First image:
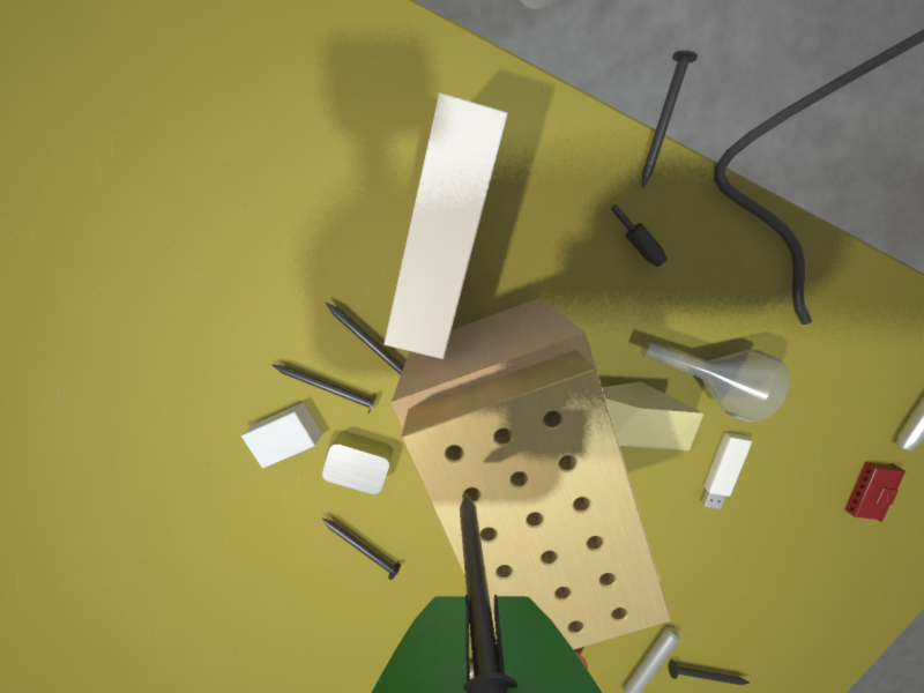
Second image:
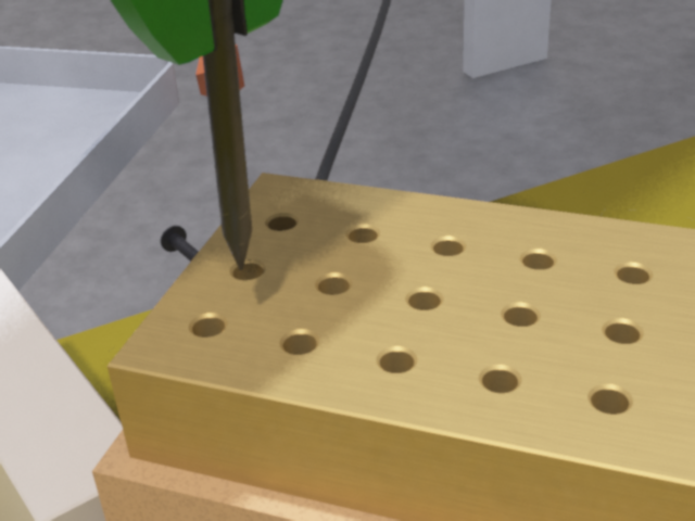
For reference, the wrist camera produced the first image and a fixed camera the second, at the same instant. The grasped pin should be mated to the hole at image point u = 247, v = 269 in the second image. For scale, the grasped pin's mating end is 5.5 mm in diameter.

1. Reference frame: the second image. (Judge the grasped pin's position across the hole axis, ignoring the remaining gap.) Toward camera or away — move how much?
20 mm away from the camera.
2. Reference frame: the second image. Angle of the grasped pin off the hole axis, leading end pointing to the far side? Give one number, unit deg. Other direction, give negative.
-2
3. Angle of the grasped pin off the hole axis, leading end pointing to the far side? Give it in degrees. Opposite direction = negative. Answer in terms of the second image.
-2
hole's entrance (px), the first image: (503,437)
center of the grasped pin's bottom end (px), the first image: (466,493)
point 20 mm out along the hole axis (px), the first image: (510,466)
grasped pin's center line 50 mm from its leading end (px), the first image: (481,626)
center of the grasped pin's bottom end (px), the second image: (241,269)
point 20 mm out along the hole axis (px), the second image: (236,186)
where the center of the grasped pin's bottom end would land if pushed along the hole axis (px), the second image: (249,328)
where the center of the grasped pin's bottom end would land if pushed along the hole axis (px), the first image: (465,471)
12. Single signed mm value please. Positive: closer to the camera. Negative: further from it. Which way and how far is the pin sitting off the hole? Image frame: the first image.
-12
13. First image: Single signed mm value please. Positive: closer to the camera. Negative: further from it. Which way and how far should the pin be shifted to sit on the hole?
12
